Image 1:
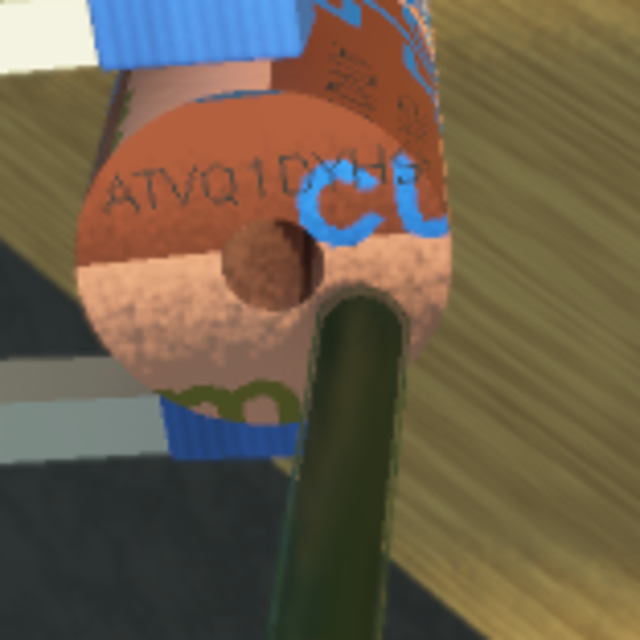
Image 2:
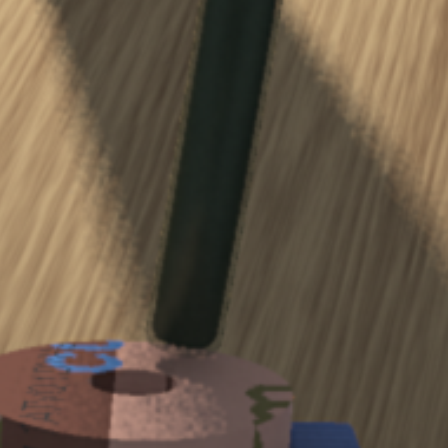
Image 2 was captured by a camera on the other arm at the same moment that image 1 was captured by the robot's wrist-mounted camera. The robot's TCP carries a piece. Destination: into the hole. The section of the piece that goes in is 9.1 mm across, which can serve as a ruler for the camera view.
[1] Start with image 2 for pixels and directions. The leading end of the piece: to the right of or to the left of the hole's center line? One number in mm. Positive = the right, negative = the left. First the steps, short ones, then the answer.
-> Tip at (182, 344), hole at (132, 381)
Gap along the axis ≈ 2.4 mm
Pushed straight in, it lands at (181, 363)
Its miss has a component of 47.6 px to the right
Scale that way ≈ 8.8 px/mm
Offset = 47.6 / 8.8 = 5.4 mm
So: +5.4
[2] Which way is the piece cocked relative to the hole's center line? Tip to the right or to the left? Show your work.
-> Tip at (182, 344)
30 mm back along its center line: (226, 92)
If it were straight, that would be at (194, 87)
The difference has a component of 31.2 px to the right
At about 8.9 px/mm, that's 31.2 / 8.9 = 3.5 mm
Its back end leans asin(3.5 / 30) = 7° that way, so its tip points to the left
So: Left
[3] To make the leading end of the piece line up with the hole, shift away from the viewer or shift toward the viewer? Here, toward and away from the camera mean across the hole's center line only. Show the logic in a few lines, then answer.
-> Image 2: tip at (182, 344), hole at (132, 381)
Image 1: tip at (363, 321), hole at (272, 265)
Let g be the gap along the axis, d the offset away from image 2's camera, and s the offset to the right in image 2
s ≈ 5.4 mm
In image 2 it looks 4.7 mm out along the axis: 0.95 g + 0.3 d - 0.01 s = 4.7
In image 1 it looks 8.9 mm across the axis (right is positive): 0.98 d + 0.17 s = 8.9
Solving: g = 2.4 mm, d = 8.1 mm
So: Toward
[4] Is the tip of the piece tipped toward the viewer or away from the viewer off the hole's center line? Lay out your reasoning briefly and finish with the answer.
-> If it were straight, the piece would be seen about 75° from end-on
It's seen about 70° from end-on
Its back end leans 75 - 70 = 5° toward the viewer, so its tip points away from the viewer
So: Away
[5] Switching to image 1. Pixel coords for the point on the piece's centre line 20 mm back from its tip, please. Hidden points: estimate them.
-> (346, 456)
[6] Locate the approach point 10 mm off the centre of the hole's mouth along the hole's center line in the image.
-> (269, 316)
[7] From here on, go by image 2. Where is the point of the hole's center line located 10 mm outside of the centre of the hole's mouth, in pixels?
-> (136, 294)
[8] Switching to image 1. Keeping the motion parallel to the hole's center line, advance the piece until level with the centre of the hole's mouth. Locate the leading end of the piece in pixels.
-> (363, 308)
